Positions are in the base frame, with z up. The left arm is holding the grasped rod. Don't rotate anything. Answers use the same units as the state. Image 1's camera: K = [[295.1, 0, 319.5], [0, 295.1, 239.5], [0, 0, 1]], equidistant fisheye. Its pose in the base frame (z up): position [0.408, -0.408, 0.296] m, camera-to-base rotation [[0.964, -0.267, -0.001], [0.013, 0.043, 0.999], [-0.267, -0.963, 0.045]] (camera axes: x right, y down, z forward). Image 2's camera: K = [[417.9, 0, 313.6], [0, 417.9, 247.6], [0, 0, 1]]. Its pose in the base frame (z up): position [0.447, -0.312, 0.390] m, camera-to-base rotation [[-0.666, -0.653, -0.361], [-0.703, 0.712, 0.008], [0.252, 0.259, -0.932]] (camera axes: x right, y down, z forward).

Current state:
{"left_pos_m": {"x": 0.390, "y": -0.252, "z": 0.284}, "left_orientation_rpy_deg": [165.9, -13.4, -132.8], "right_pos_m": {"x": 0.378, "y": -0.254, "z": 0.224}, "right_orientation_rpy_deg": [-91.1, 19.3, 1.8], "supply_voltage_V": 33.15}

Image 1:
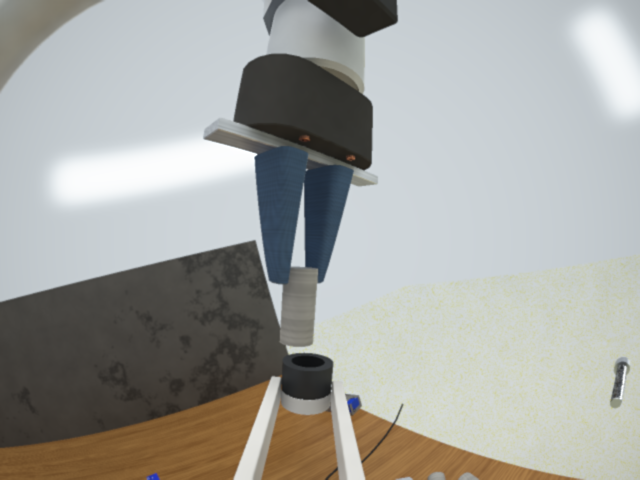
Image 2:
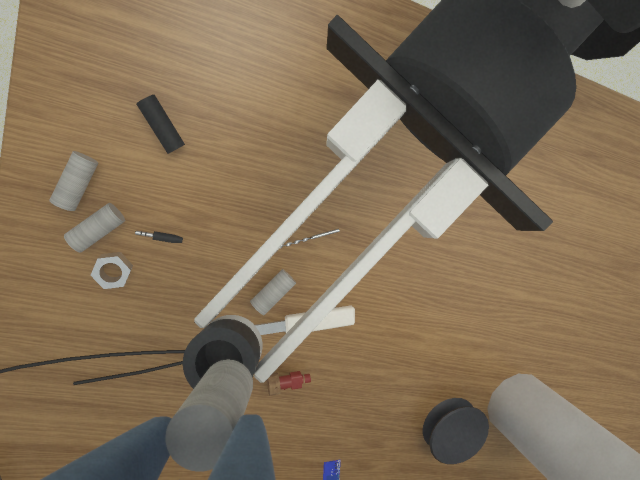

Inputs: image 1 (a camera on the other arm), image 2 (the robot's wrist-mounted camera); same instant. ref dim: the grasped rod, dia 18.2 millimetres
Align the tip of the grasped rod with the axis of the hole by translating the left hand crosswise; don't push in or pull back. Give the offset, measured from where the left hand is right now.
{"x": 0.007, "y": 0.001, "z": -0.002}

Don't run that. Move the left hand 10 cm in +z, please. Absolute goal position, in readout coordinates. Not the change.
{"x": 0.390, "y": -0.252, "z": 0.384}
